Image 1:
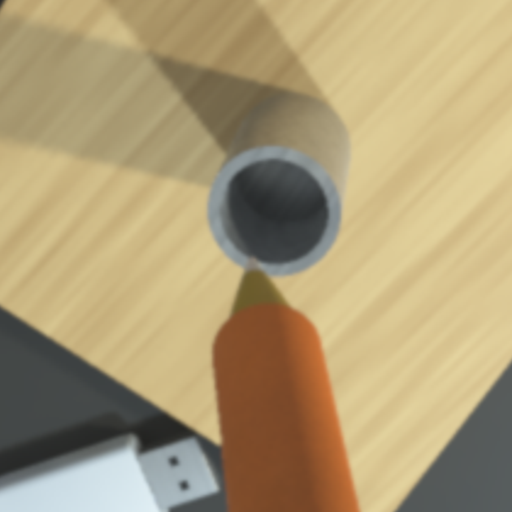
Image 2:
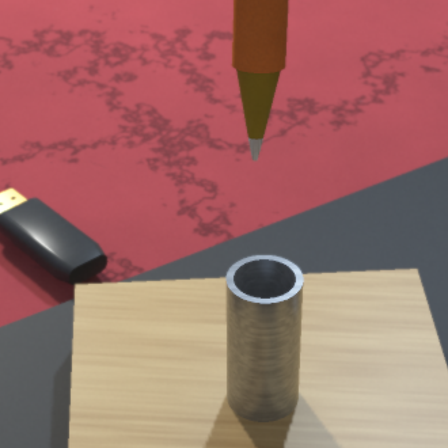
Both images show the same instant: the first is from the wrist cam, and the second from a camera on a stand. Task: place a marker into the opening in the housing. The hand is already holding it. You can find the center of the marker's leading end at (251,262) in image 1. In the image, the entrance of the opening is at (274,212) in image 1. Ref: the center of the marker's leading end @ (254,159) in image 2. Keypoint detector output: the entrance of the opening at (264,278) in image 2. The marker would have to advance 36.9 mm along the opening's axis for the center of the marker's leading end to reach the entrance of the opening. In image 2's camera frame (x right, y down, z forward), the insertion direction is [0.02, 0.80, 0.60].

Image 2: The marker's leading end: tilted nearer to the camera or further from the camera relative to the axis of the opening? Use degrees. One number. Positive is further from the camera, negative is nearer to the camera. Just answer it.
-13.4
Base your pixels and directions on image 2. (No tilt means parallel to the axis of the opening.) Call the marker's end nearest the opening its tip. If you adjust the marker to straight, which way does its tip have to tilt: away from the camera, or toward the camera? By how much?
Away from the camera, 13.4 degrees
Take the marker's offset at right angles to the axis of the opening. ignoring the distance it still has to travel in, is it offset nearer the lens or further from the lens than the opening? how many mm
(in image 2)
nearer the lens, 2.1 mm
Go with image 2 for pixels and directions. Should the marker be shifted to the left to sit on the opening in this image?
No
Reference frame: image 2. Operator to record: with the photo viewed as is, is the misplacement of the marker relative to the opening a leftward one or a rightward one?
Leftward
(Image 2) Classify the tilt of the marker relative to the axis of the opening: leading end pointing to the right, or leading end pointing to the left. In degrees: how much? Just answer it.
1.4° left
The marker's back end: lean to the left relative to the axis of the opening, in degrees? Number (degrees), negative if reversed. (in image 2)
-1.4
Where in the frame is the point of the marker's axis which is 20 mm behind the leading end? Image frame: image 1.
(265,341)
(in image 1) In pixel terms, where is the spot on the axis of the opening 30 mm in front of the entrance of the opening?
(255,272)
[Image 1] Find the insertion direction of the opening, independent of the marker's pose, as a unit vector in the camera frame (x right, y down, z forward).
[0.00, -0.32, 0.95]
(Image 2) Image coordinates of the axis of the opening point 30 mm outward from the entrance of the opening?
(266,179)
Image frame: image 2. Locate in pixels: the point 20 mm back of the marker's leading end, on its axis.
(258,76)
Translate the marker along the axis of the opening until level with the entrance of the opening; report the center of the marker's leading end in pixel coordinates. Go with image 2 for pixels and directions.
(253,283)
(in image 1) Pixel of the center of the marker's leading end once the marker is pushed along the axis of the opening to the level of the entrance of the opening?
(275,188)
